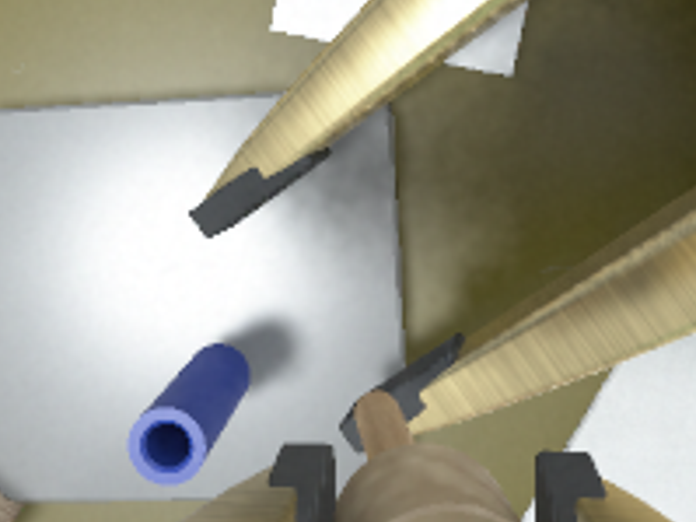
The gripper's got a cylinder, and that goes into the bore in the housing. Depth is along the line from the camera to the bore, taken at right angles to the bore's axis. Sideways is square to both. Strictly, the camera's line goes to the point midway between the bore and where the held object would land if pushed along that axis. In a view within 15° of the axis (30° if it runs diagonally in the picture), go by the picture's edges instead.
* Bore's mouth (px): (166, 446)
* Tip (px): (377, 413)
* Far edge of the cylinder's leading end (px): (367, 433)
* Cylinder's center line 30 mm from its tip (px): (406, 491)
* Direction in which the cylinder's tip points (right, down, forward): [-0.01, -0.09, 1.00]
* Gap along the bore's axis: 5.1 mm
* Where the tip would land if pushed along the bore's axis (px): (378, 403)
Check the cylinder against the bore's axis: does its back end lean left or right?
Right
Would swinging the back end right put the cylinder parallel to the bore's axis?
No
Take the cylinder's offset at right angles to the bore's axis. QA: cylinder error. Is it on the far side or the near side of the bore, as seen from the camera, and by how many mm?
Near side, 19.3 mm
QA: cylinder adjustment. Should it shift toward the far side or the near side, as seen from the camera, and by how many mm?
Far side, 19.3 mm
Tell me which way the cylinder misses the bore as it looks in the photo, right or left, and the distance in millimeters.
Right, 24.1 millimeters
